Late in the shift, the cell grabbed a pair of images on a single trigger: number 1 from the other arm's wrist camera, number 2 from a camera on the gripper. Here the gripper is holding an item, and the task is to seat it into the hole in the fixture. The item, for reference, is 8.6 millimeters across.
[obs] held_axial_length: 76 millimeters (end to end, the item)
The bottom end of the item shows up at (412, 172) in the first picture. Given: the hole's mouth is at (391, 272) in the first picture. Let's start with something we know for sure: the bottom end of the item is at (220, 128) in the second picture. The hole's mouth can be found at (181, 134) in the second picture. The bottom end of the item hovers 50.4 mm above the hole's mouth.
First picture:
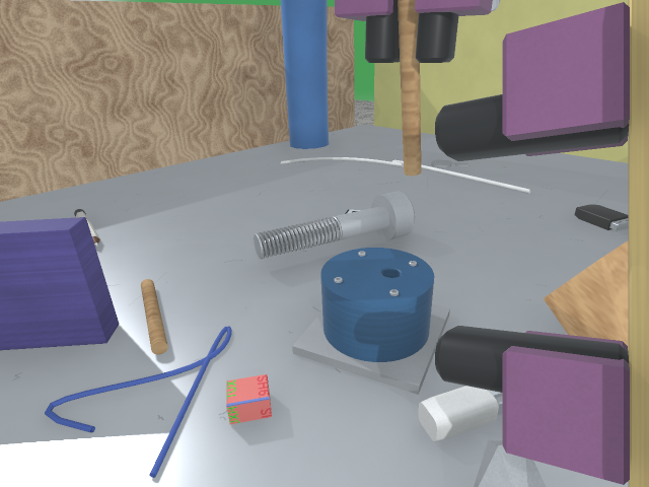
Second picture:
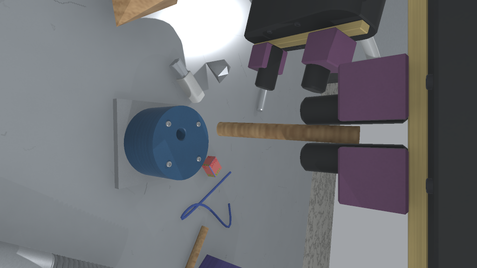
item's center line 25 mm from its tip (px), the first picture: (411, 122)
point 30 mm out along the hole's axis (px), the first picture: (393, 220)
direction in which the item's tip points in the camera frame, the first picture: [0.13, 0.84, 0.52]
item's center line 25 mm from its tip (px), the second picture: (258, 130)
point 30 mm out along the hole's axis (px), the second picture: (210, 134)
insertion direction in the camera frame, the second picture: [-0.84, -0.01, 0.55]
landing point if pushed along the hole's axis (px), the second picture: (165, 129)
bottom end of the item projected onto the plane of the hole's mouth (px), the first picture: (407, 260)
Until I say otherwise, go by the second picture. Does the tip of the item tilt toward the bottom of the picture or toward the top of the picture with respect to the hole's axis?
up
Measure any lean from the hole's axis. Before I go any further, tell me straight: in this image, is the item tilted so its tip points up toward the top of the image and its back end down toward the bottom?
Yes
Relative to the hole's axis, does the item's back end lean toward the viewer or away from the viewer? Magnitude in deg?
8° away
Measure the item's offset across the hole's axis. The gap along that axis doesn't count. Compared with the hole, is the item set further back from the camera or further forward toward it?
Further forward
